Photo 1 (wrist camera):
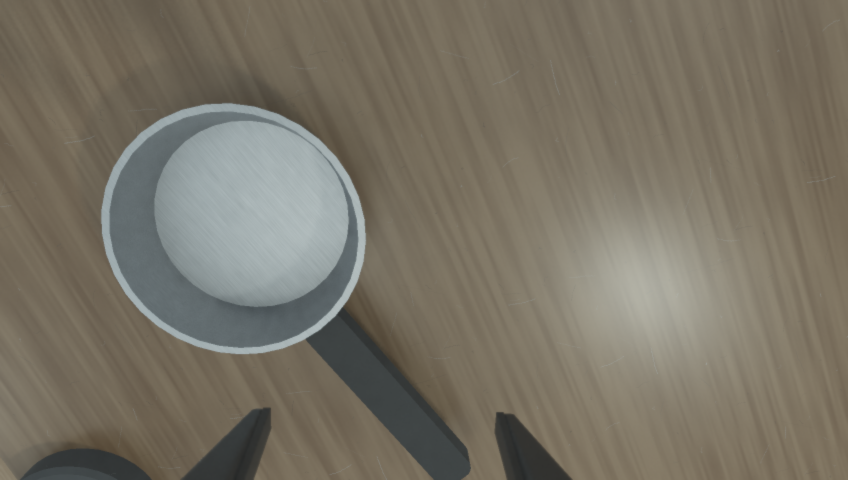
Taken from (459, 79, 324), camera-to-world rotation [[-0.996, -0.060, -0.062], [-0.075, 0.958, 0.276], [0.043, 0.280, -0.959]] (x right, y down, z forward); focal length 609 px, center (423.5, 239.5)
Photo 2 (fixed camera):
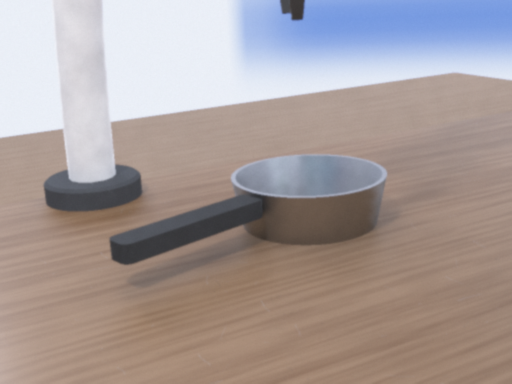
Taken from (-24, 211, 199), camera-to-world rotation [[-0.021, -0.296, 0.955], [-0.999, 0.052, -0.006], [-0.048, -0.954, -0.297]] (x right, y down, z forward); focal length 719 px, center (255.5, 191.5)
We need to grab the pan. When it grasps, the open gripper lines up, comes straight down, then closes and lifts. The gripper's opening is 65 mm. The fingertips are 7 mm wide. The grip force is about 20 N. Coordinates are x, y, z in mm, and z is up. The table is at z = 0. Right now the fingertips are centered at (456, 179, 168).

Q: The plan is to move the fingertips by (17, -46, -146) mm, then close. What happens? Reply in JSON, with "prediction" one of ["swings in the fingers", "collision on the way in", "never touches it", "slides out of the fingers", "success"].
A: {"prediction": "swings in the fingers"}

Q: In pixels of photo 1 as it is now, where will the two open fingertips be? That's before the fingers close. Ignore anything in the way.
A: (294, 169) and (425, 175)
